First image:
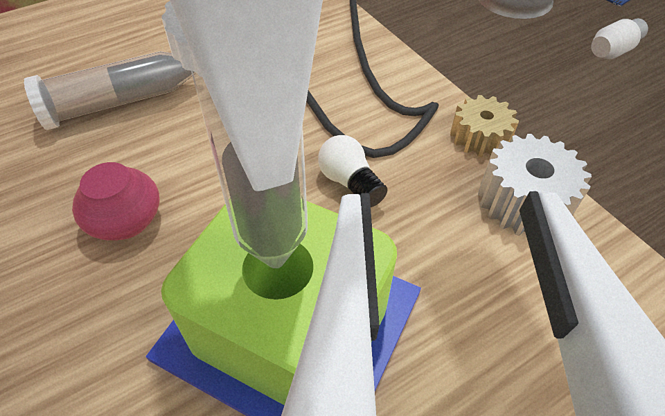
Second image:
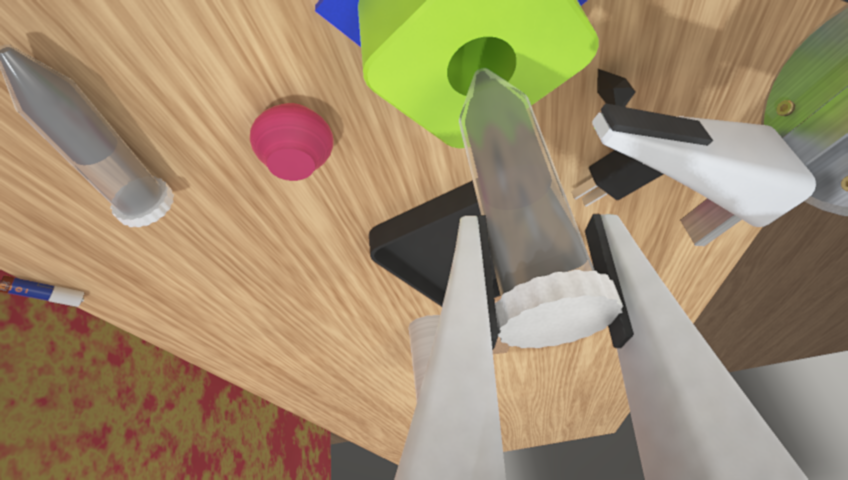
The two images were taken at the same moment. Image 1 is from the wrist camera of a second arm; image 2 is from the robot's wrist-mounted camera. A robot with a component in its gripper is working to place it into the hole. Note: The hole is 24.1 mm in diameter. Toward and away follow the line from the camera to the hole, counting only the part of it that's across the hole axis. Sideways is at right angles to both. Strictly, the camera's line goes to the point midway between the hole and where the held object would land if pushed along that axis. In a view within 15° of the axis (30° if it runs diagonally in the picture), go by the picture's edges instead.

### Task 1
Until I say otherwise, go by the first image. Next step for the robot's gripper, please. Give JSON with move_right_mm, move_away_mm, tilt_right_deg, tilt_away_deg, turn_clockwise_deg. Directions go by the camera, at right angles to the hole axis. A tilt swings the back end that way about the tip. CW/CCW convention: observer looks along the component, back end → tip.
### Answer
{"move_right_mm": 0.3, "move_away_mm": -0.5, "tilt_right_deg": 0, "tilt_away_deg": 0, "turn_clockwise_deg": 0}
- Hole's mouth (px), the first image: [277, 267]
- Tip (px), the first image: [275, 261]
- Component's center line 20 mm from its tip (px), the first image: [270, 225]
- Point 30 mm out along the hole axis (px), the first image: [269, 213]
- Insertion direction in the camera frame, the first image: [0.01, 0.61, 0.79]
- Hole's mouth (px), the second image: [481, 68]
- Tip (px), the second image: [482, 75]
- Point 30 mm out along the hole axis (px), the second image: [500, 129]
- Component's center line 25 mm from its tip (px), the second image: [497, 126]
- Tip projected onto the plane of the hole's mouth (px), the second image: [480, 69]
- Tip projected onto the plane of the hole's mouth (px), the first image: [276, 266]
